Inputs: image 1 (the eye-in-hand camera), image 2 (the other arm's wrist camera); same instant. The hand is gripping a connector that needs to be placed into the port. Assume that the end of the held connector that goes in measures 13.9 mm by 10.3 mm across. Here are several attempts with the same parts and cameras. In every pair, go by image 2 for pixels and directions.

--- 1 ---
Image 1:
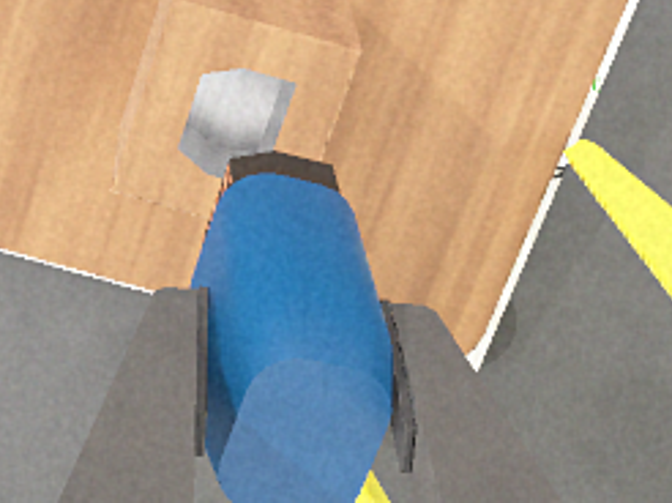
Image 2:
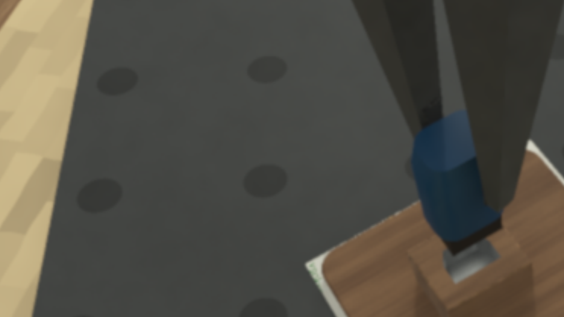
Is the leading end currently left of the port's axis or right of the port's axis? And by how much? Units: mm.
right, 1 mm
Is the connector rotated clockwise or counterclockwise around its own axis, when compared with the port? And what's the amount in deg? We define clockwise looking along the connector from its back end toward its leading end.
0 deg
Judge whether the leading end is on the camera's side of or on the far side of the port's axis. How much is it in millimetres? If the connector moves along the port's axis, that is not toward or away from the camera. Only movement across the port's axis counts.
camera's side, 3 mm
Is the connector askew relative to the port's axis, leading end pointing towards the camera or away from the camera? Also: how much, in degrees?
away, 3 deg
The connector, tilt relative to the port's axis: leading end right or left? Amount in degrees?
left, 1 deg
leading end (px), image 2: (466, 227)
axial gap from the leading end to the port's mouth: 17 mm

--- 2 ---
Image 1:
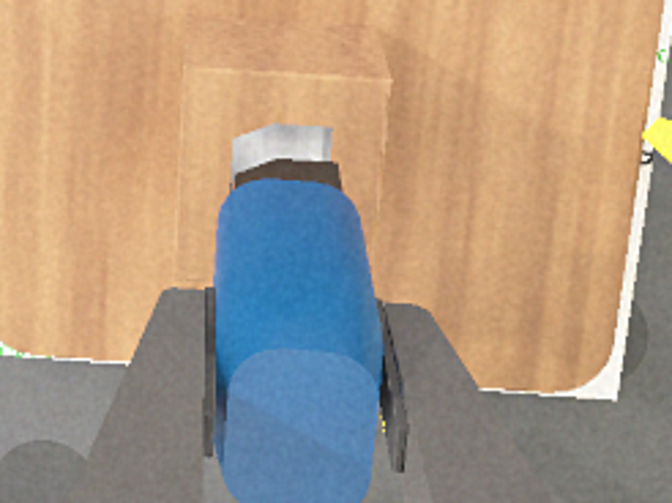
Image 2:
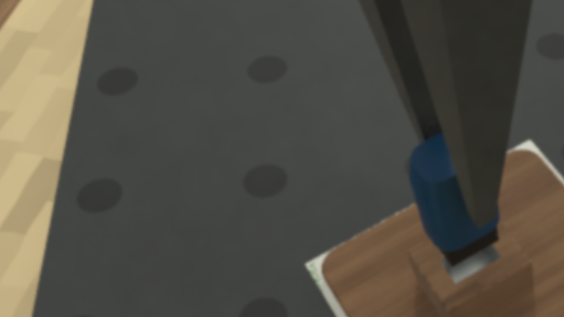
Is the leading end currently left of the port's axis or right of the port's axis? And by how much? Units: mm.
0 mm
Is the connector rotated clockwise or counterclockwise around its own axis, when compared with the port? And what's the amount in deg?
0 deg
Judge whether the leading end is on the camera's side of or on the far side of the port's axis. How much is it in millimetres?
0 mm
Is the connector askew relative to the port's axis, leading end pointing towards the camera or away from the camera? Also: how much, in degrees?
0 deg
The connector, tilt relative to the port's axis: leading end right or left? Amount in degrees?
0 deg
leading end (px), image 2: (465, 240)
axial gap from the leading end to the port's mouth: 8 mm

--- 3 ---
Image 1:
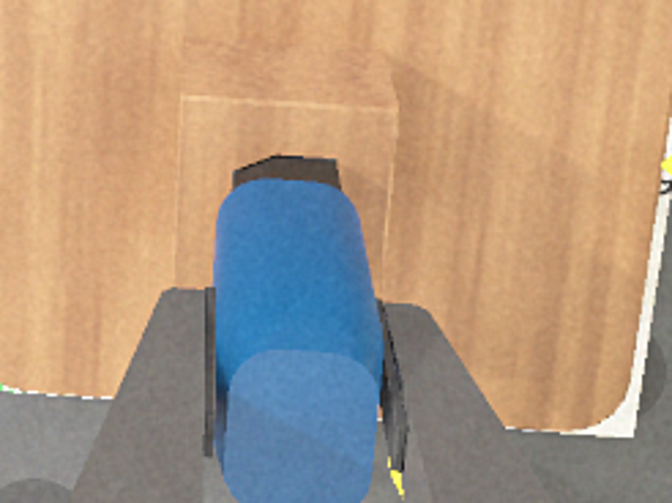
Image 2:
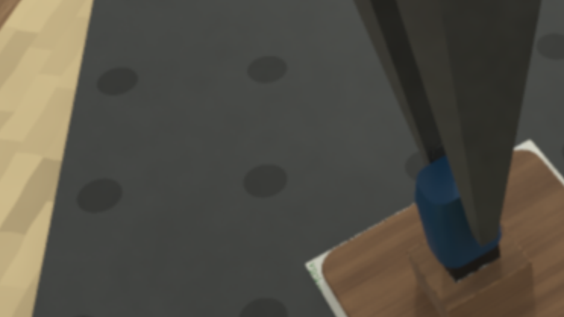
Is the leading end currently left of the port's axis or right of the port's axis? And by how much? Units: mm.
0 mm
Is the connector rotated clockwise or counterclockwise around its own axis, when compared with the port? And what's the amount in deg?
0 deg
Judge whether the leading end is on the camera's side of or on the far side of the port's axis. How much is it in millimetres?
0 mm
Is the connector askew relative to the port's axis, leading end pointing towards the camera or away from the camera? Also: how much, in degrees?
0 deg
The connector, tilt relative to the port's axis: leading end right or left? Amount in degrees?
0 deg
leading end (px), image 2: (468, 255)
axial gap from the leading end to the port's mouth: 0 mm

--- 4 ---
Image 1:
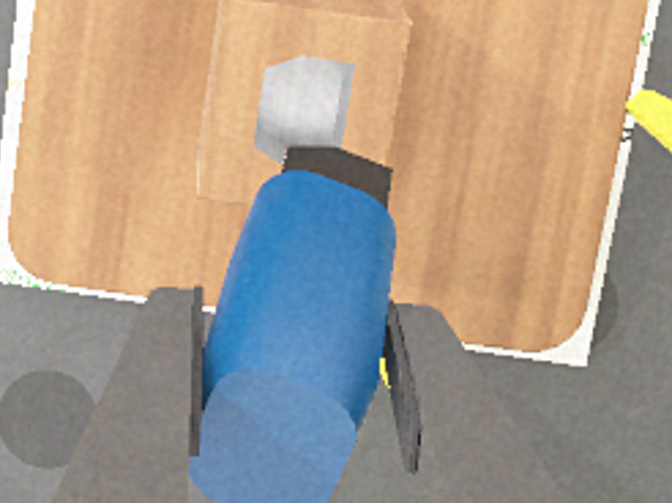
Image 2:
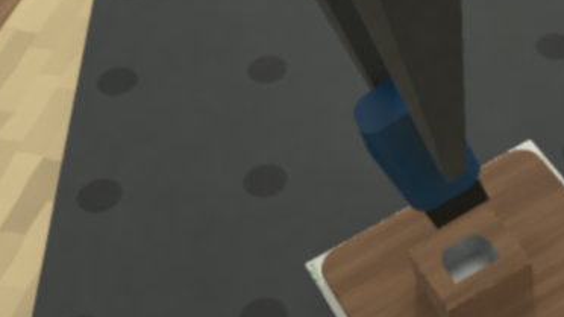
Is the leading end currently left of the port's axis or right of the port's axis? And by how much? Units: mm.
0 mm
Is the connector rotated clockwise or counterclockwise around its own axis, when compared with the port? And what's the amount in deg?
clockwise, 10 deg
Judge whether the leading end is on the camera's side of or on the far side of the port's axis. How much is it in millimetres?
0 mm
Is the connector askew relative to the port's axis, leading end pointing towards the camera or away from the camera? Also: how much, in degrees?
towards, 5 deg
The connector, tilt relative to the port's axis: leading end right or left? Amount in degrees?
right, 16 deg
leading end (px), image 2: (457, 200)
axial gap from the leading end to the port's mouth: 25 mm
